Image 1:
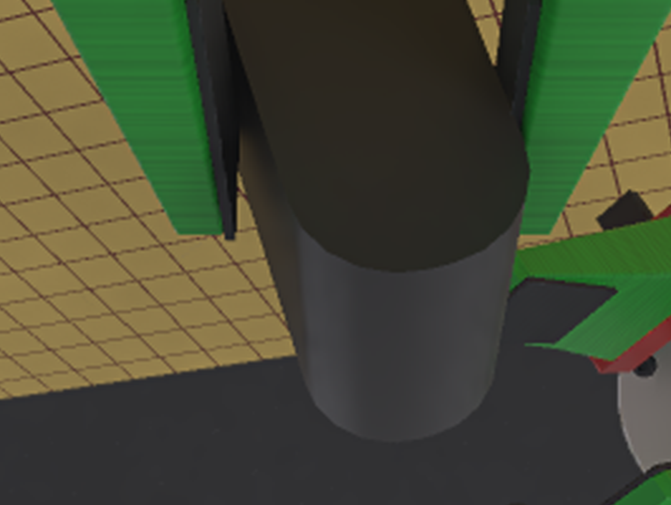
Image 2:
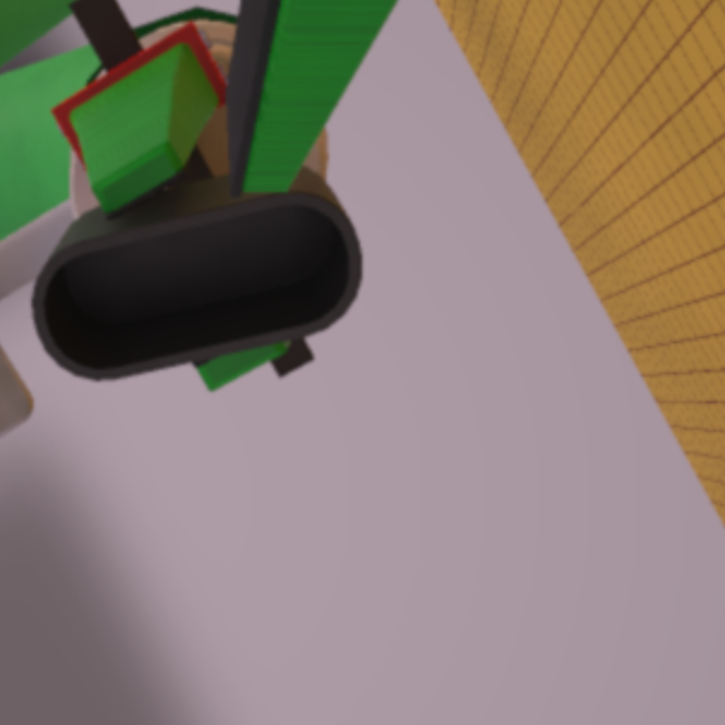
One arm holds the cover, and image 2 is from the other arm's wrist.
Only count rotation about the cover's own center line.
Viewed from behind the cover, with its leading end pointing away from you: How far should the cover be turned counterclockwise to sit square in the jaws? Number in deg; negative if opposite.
-16.5
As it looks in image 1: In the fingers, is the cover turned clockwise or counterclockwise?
Counterclockwise
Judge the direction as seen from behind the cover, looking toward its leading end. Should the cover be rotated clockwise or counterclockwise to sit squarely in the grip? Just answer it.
Clockwise
